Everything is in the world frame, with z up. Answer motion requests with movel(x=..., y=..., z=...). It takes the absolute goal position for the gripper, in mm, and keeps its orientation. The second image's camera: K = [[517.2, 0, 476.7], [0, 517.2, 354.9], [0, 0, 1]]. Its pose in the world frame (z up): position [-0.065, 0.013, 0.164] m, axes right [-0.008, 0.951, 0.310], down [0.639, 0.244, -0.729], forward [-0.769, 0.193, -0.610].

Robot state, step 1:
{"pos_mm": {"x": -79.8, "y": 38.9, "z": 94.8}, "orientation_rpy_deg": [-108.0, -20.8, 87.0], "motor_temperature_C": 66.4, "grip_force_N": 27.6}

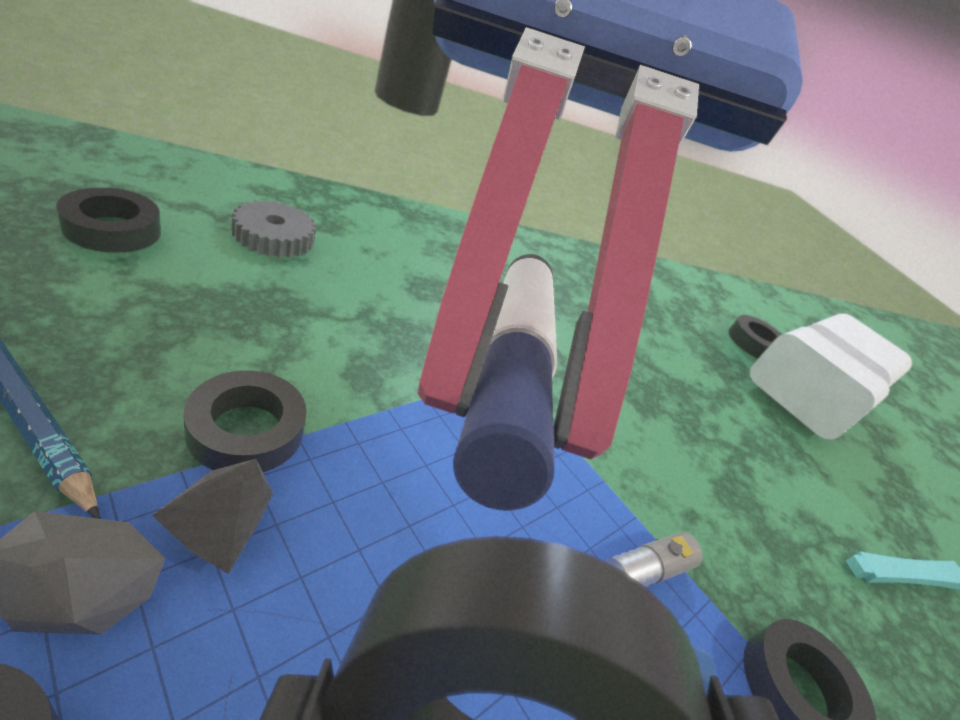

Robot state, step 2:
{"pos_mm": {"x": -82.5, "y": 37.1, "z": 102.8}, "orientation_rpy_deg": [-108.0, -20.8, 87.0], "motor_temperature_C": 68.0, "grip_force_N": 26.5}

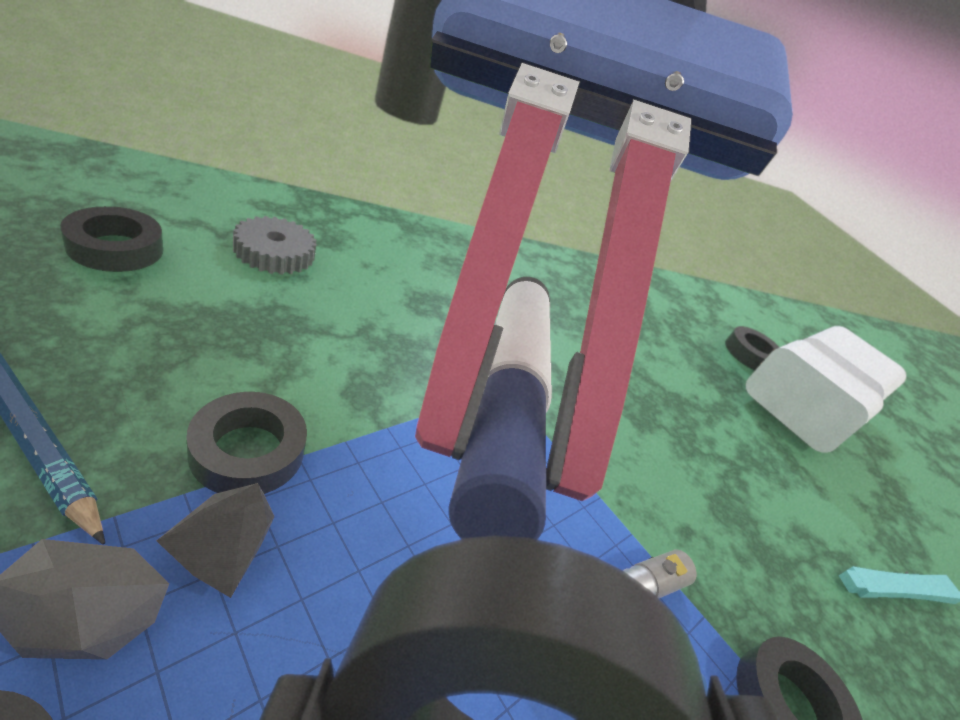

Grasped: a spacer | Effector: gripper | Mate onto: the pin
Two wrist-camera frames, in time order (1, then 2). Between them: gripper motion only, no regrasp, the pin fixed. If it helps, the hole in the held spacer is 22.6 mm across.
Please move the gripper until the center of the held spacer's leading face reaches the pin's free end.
movel(x=-104.8, y=36.2, z=97.7)
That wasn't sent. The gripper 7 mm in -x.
movel(x=-89.5, y=37.1, z=102.8)
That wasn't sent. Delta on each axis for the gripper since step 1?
{"x": -2.7, "y": -1.8, "z": 8.0}
